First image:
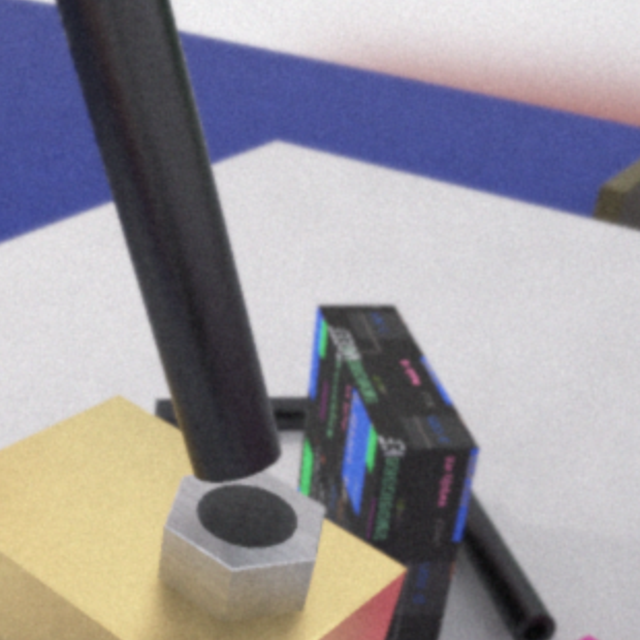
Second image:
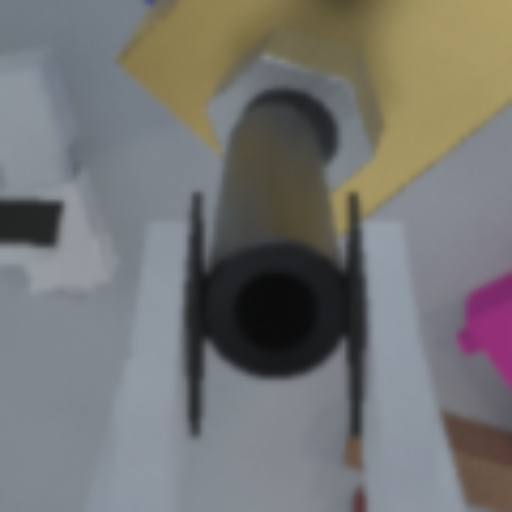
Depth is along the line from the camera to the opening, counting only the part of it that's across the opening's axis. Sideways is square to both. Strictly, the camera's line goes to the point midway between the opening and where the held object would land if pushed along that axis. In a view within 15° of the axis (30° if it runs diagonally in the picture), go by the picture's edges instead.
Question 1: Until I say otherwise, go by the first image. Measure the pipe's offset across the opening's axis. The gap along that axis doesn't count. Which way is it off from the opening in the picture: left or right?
Left
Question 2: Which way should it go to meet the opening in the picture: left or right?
Right
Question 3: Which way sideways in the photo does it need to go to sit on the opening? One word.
right
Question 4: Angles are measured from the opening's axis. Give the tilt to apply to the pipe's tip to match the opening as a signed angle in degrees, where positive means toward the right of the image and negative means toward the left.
-23°
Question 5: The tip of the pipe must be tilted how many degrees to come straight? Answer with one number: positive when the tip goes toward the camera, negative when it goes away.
-9°
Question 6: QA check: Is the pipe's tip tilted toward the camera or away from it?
The tip is tilted 9° toward the camera.
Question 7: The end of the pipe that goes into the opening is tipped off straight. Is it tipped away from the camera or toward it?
toward
